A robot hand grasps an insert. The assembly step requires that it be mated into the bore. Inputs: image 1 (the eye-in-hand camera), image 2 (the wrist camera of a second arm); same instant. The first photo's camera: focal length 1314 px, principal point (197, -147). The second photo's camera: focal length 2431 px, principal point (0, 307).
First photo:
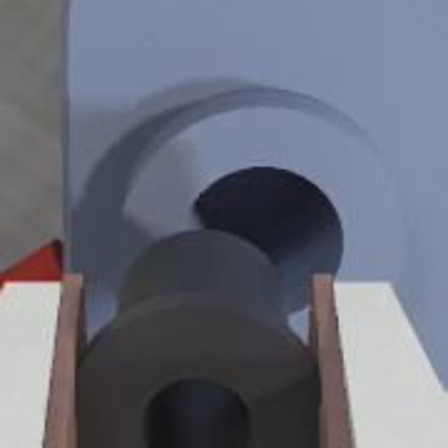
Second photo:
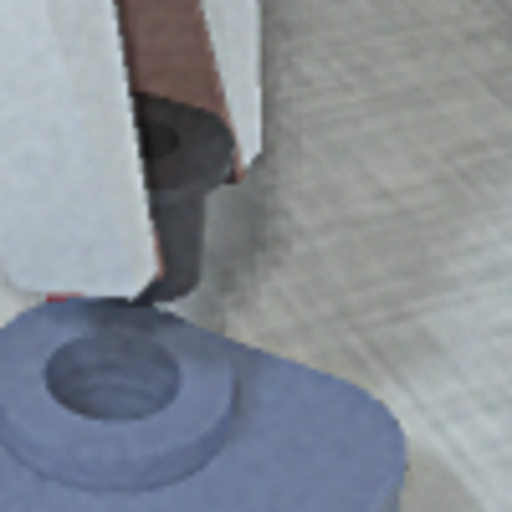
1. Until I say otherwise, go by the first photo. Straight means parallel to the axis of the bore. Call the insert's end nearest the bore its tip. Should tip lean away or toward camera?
away
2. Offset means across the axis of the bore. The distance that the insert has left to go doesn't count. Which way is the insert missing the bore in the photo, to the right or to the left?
It's missing it to the left.
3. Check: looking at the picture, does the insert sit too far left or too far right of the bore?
Too far left
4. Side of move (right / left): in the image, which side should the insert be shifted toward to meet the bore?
Right
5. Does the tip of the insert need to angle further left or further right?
Further left
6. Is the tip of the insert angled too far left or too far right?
Too far right
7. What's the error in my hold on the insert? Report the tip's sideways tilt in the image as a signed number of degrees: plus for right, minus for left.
2°
